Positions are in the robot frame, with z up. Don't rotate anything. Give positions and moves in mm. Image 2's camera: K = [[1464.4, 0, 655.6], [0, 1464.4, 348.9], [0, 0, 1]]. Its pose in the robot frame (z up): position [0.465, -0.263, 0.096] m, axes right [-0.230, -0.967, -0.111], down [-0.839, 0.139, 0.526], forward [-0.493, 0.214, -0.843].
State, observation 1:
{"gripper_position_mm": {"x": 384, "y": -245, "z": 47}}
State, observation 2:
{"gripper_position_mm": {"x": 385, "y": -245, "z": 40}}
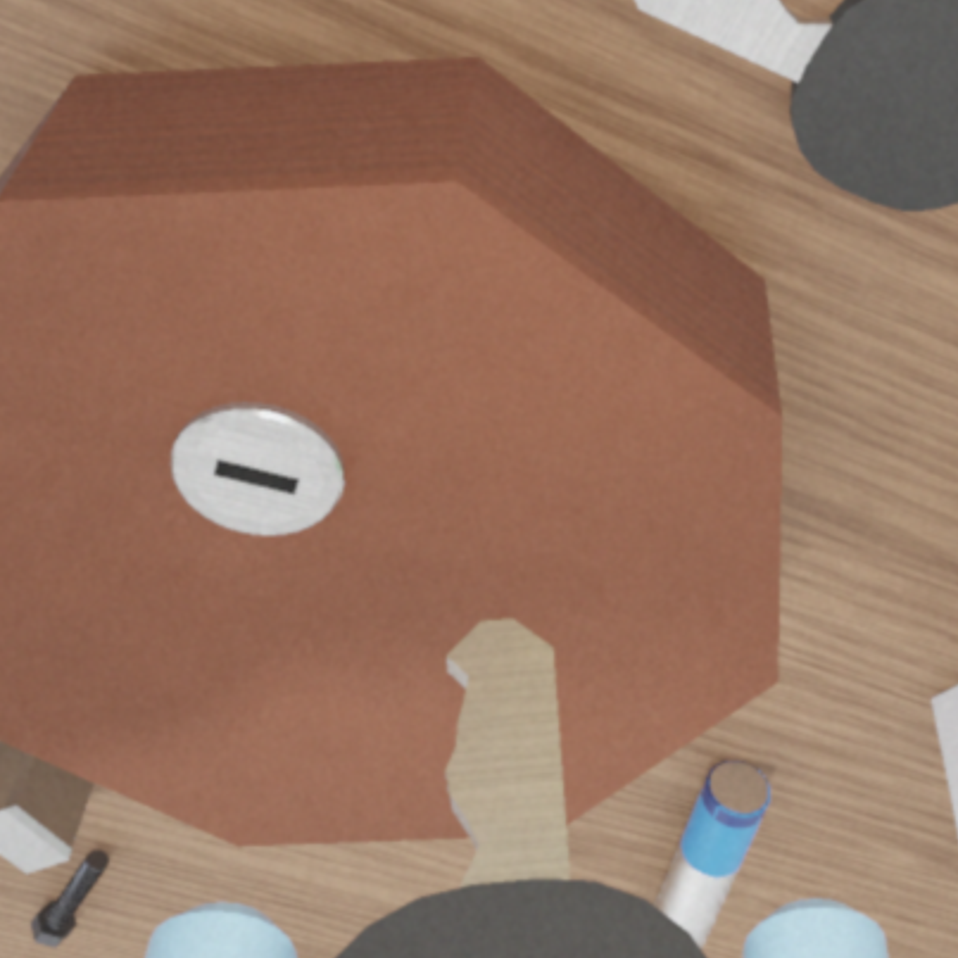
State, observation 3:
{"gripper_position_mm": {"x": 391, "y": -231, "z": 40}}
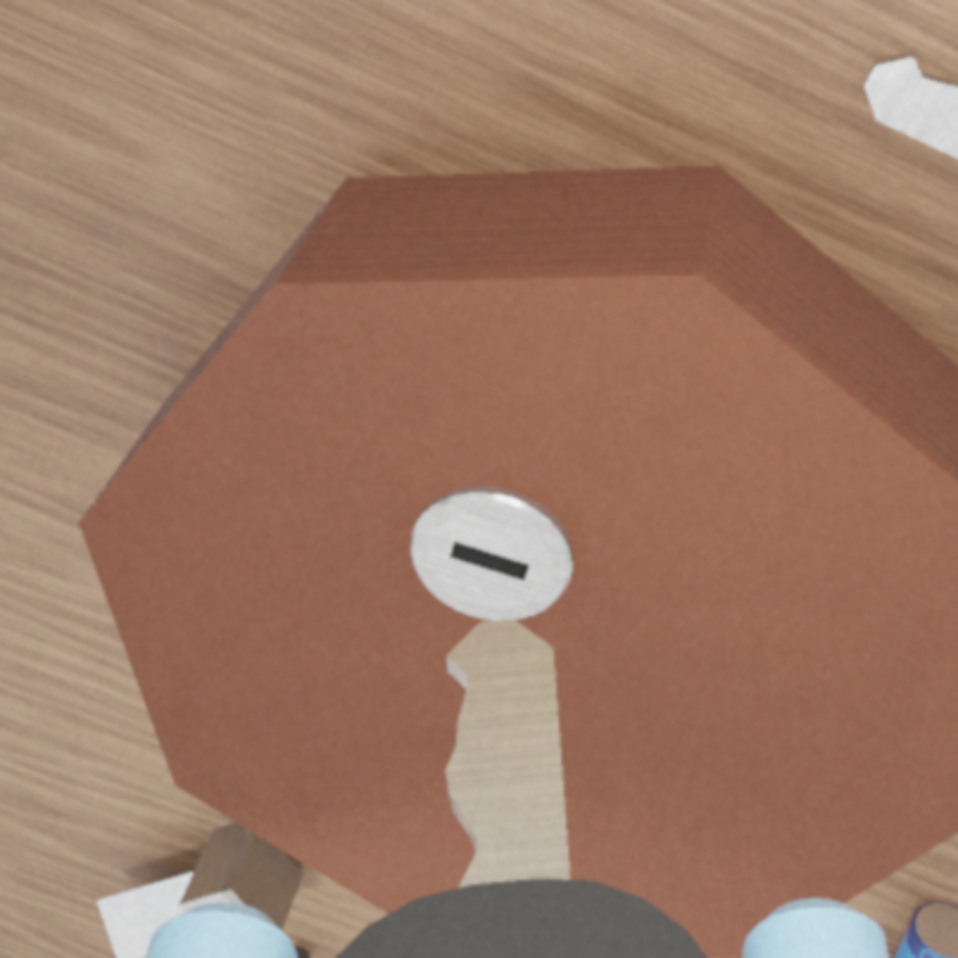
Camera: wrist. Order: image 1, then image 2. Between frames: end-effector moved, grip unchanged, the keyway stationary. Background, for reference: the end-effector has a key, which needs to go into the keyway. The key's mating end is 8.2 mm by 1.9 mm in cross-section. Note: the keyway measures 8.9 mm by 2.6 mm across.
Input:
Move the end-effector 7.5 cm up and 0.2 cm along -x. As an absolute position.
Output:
{"x": 389, "y": -231, "z": 115}

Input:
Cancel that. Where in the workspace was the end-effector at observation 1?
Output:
{"x": 384, "y": -245, "z": 47}
